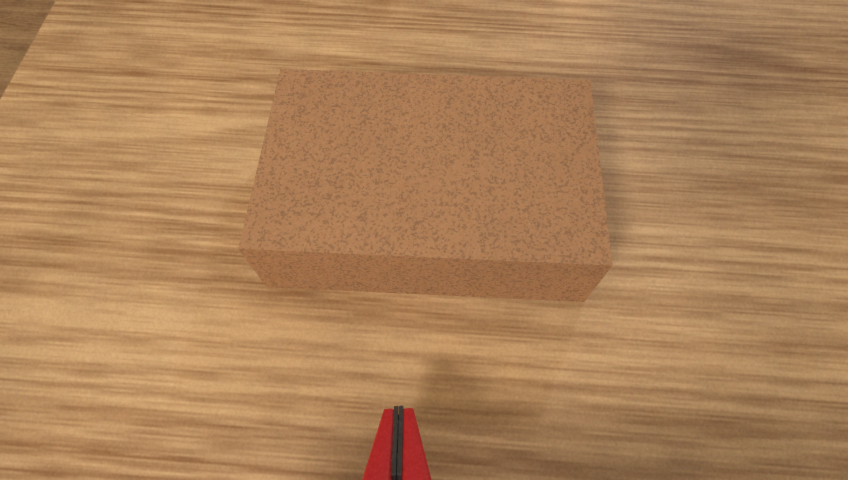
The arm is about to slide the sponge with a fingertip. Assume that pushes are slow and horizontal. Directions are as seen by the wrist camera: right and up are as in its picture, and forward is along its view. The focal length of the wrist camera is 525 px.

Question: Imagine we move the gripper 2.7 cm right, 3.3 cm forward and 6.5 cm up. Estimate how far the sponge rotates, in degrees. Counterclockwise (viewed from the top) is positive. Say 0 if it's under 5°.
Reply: 33

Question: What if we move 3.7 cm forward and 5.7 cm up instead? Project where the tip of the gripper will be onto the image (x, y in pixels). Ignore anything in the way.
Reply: (405, 199)
